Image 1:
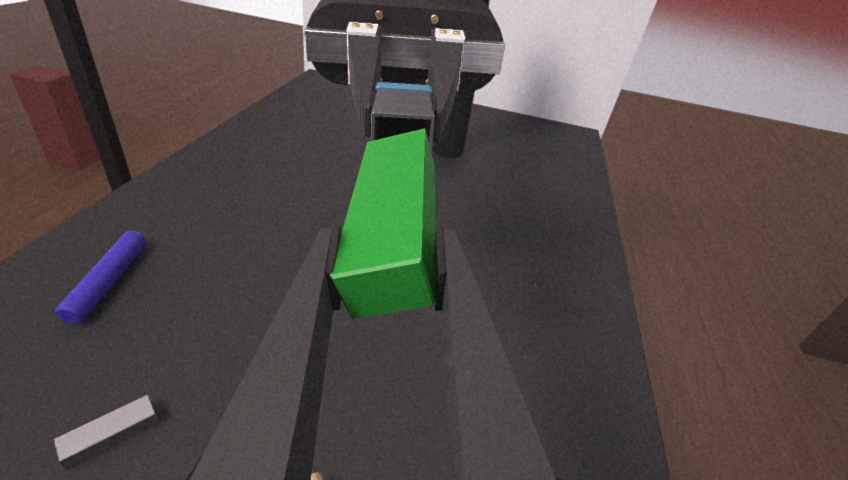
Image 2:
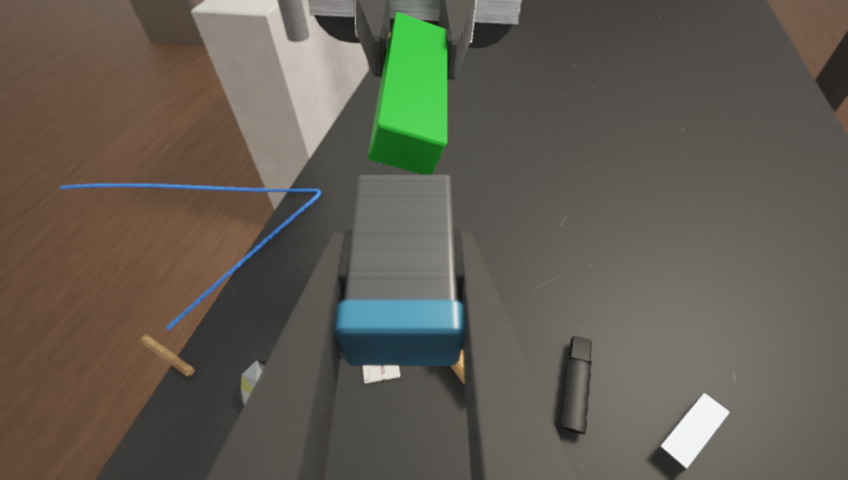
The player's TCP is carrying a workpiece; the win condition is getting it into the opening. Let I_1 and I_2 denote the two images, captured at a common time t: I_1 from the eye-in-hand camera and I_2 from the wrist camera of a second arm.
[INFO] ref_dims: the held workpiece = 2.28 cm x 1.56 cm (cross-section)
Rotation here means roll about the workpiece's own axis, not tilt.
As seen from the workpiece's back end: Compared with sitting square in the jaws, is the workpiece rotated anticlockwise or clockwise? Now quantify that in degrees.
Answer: anticlockwise, 16°
